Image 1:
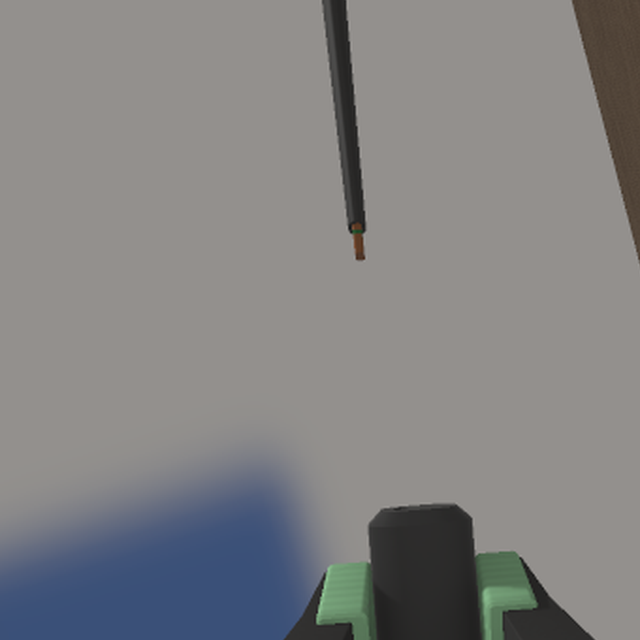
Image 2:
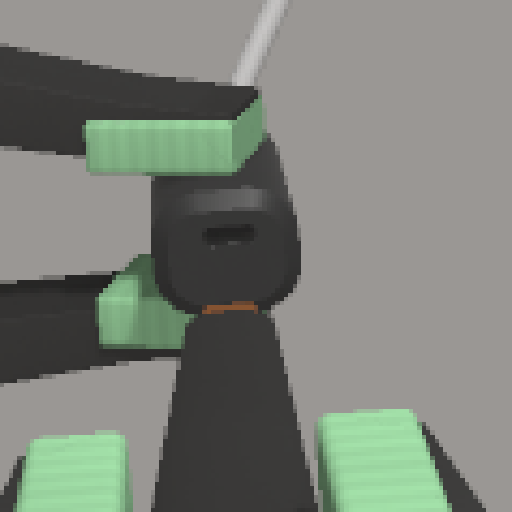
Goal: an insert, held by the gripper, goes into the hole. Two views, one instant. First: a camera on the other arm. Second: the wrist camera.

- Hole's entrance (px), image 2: (229, 235)
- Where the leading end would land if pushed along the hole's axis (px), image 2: (217, 211)
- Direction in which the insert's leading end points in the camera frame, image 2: [0.03, -0.24, 0.97]
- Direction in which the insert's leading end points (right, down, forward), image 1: [0.10, 0.99, 0.04]
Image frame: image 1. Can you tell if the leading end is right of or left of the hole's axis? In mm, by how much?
Left, 3.6 mm
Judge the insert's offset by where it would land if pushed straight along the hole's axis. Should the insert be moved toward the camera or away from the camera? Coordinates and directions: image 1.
away from the camera
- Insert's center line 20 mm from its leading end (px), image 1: (348, 141)
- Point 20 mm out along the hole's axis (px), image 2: (235, 277)
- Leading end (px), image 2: (229, 311)
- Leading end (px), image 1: (360, 256)
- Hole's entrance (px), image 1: (400, 508)
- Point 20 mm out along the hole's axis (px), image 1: (391, 396)
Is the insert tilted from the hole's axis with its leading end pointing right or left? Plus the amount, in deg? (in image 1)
Right, 1°
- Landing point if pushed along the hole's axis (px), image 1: (380, 510)
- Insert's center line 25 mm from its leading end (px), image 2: (230, 383)
